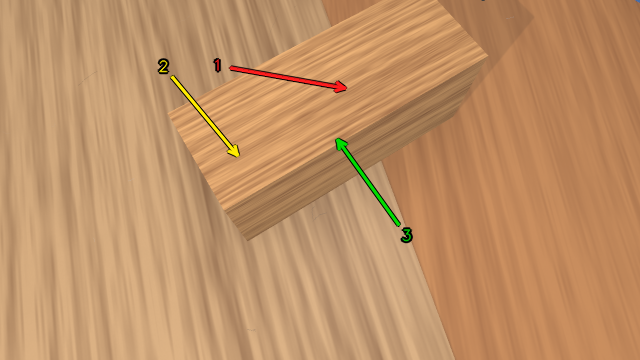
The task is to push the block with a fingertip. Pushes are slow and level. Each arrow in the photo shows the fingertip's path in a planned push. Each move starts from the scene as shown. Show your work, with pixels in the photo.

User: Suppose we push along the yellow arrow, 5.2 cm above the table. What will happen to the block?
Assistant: Center of mass: (330, 115)
Path: (172, 77) to (237, 154)
Looking along the push, its line passes 5.1 cm right of the center of mass.
Pushing on the right turns it counterclockwise.
Answer: It slides, and turns counterclockwise by about 25° (seen from above).

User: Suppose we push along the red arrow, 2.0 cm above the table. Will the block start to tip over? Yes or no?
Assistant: Center of mass: (330, 115)
Path: (231, 68) to (344, 88)
The push is 2.0 cm up, and the edge of the base is 3.0 cm past the center of mass.
Tipping takes table friction over about 1.5, and most tables have less.
Answer: No
